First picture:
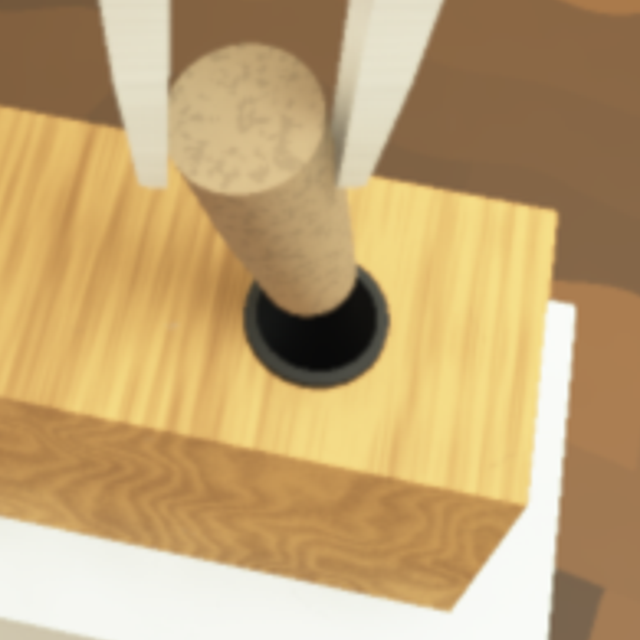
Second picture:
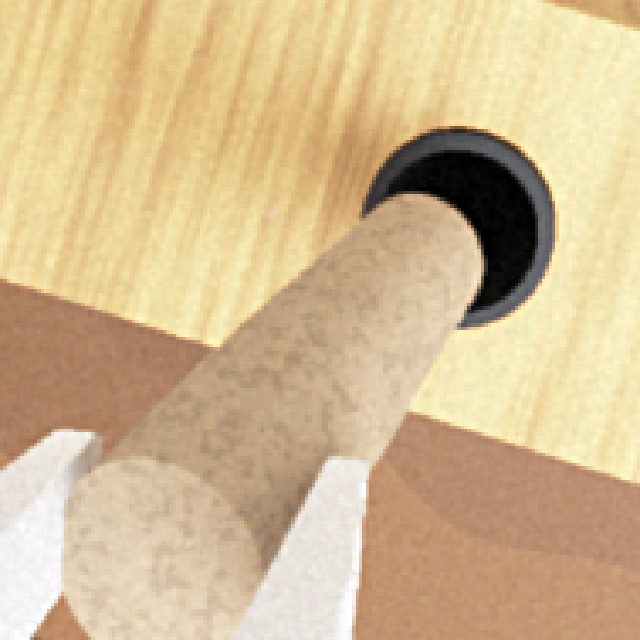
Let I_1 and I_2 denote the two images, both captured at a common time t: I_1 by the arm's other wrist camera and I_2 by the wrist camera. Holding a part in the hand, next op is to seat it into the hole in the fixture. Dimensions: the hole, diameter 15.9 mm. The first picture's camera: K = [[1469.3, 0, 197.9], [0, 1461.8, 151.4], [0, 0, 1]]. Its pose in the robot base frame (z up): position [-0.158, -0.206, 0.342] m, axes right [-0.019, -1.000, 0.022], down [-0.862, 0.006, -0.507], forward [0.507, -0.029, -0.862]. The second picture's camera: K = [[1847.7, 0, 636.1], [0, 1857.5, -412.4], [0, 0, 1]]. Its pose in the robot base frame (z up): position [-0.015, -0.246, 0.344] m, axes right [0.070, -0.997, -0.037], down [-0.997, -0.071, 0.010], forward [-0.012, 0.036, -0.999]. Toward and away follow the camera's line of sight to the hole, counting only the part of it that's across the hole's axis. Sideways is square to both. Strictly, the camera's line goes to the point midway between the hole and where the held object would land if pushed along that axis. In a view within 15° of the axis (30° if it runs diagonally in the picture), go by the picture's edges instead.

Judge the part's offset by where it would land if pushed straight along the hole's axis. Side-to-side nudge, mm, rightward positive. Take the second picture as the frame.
2 mm

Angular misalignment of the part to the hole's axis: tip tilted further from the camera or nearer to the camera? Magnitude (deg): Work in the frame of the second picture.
11 degrees nearer

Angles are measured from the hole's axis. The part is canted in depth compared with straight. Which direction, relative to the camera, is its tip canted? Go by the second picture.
Toward the camera

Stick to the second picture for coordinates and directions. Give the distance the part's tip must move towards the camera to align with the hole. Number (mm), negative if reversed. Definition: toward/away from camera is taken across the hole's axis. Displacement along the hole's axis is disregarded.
-1

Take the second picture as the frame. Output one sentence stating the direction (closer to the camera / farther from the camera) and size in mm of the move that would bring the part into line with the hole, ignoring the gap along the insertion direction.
Move it 1 mm farther from the camera.

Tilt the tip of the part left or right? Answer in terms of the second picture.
Left
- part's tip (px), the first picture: (308, 269)
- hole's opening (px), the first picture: (316, 315)
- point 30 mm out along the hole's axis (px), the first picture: (341, 205)
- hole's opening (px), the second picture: (457, 231)
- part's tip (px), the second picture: (421, 256)
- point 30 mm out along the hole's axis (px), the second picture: (407, 365)
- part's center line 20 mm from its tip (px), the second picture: (325, 370)
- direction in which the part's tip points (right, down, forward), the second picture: [0.27, -0.11, 0.96]
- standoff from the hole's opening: 11 mm
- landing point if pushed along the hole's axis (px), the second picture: (438, 215)
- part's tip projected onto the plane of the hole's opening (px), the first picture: (301, 305)

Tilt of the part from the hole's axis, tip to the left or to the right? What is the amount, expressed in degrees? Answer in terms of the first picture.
11 degrees right

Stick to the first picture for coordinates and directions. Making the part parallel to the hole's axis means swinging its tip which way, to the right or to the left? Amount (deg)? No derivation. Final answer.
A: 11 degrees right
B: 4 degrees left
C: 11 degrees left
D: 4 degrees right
C

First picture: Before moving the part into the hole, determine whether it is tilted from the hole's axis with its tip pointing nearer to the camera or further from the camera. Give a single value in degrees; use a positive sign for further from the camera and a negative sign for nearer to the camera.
10

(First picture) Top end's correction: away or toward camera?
away

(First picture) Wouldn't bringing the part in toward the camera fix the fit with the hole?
Yes

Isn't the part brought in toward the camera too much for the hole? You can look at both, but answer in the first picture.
No
